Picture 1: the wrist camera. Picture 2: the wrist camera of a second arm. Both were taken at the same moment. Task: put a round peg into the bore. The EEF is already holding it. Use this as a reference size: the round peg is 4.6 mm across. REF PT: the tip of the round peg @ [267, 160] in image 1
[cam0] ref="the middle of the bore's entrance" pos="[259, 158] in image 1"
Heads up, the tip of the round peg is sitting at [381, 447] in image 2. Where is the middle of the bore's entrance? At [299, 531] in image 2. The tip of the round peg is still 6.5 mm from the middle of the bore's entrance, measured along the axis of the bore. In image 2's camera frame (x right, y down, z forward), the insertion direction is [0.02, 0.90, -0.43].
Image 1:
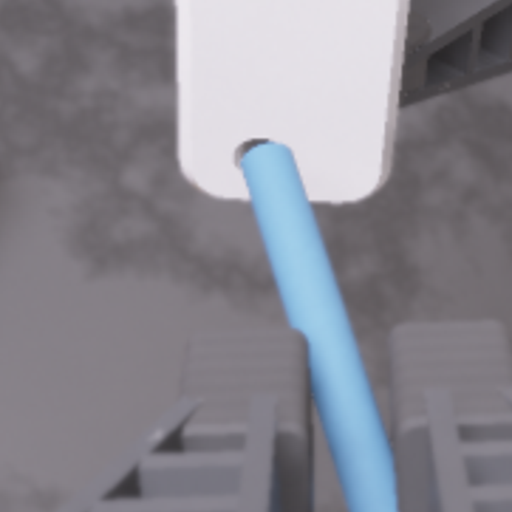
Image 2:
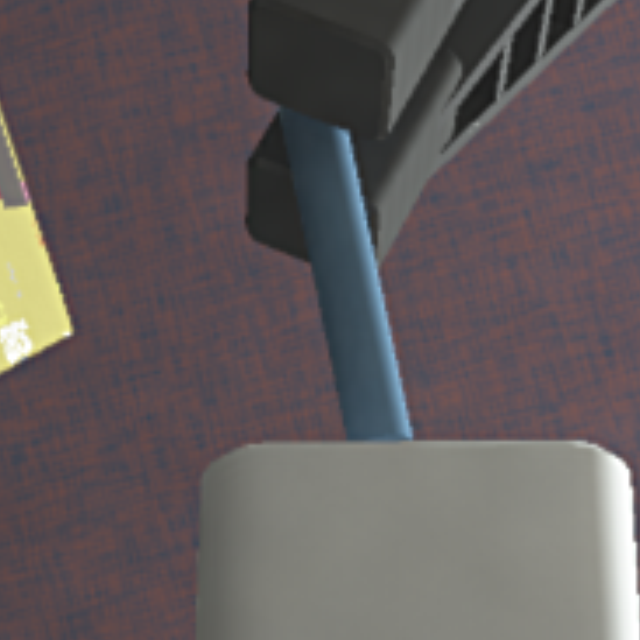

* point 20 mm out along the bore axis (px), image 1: [258, 325]

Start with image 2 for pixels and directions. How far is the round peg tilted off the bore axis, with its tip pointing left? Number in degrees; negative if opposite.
-11

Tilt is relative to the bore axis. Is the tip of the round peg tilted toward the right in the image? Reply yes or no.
yes
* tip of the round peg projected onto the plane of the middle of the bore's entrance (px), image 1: [267, 108]

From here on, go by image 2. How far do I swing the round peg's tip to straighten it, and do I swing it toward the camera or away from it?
15°, toward the camera

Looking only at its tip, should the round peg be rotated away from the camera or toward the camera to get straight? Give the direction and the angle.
Toward the camera, 15°
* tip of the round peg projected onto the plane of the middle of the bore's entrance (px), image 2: [381, 526]
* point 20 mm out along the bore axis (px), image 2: [302, 296]

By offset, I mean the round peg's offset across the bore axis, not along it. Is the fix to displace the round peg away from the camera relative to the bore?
Yes

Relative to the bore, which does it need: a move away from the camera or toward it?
away
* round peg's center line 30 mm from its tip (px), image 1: [367, 471]

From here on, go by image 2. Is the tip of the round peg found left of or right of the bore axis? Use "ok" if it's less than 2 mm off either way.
right
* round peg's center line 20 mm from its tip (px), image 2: [326, 184]

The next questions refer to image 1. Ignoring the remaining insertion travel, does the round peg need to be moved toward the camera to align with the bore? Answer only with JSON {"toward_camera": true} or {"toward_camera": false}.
{"toward_camera": false}

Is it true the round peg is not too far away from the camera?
Yes
